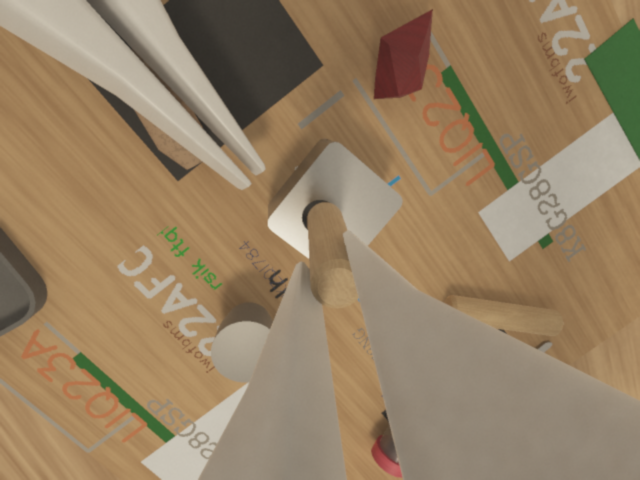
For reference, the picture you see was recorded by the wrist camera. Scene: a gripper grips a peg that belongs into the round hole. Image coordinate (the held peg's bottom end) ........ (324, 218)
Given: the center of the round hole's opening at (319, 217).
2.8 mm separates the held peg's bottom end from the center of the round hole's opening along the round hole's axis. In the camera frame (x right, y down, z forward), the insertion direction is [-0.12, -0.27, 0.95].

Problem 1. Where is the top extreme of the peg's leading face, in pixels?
(325, 205)

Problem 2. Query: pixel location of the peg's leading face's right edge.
(338, 218)

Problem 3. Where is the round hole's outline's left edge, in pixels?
(301, 217)

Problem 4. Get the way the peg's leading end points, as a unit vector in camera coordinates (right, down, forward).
[-0.04, -0.32, 0.95]

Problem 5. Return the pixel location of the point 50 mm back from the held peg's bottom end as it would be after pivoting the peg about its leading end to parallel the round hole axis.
(343, 250)

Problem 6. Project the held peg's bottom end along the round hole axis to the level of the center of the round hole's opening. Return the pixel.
(324, 217)

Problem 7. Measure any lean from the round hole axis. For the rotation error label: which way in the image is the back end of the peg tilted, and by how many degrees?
Left, 4°

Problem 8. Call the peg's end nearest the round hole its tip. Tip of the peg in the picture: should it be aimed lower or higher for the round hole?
lower

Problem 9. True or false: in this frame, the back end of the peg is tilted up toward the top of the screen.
False

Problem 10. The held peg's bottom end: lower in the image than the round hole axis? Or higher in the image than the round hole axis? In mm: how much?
higher, 0.1 mm

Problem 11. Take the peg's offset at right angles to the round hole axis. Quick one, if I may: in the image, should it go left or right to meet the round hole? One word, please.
left
